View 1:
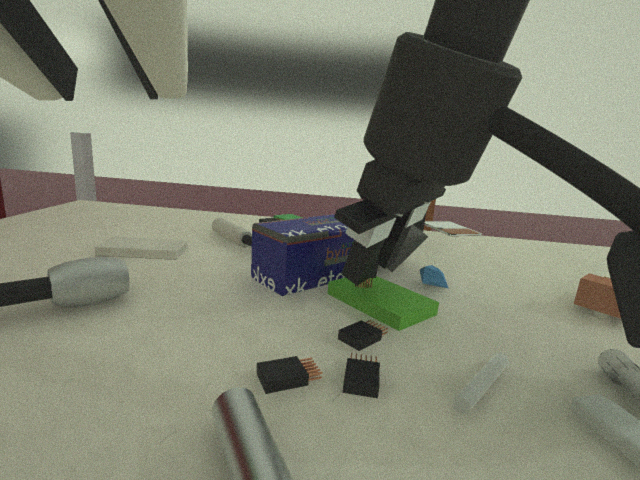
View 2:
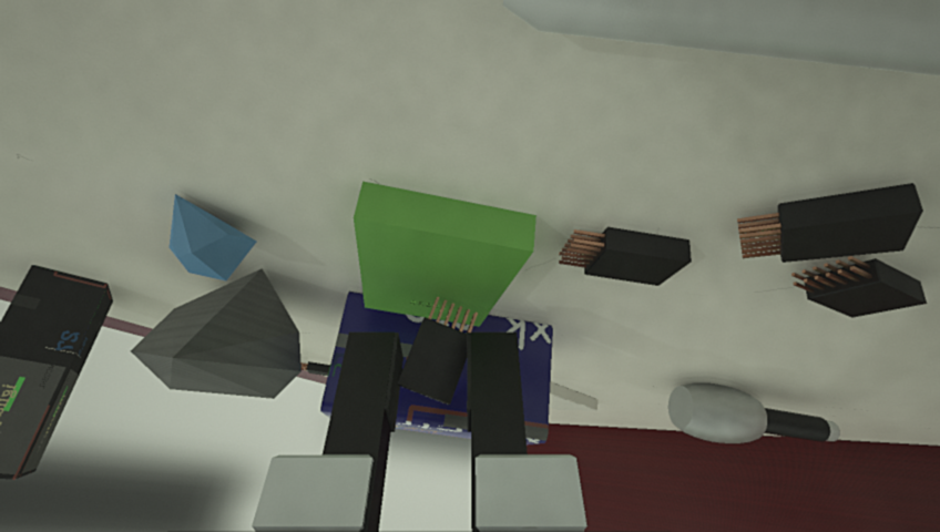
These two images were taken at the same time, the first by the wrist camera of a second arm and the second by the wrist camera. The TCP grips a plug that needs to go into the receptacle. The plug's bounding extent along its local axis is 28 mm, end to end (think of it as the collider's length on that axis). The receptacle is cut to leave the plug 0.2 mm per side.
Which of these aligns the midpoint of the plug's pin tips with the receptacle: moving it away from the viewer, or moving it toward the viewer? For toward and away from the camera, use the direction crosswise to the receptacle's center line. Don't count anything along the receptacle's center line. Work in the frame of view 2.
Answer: Away
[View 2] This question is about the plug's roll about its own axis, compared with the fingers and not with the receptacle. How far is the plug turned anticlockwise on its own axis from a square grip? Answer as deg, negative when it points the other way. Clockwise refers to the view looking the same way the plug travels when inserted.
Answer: -11.1
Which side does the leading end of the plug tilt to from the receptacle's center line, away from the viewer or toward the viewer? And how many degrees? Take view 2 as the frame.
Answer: 5.4° toward
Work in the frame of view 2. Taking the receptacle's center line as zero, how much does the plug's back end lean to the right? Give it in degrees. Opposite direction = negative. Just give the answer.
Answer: -12.6
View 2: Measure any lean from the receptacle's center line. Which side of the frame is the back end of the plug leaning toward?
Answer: Left
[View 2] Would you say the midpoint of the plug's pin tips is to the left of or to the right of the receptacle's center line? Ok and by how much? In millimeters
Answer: 7.7 mm right
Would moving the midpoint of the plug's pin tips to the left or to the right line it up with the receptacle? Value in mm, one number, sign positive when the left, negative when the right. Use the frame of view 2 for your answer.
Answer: 7.7
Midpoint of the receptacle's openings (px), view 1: (360, 283)
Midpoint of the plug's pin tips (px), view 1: (363, 287)
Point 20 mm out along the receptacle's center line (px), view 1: (363, 257)
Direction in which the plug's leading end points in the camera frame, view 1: [-0.16, 0.99, 0.06]
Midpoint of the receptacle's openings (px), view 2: (432, 305)
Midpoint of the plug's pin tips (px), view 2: (456, 305)
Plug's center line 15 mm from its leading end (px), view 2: (439, 351)
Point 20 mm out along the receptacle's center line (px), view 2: (422, 366)
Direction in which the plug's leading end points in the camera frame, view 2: [0.34, -0.89, 0.31]
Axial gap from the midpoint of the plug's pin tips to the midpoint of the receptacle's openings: 1.7 mm
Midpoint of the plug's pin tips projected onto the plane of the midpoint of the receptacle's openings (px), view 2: (457, 300)
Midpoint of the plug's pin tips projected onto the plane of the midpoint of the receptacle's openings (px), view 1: (363, 289)
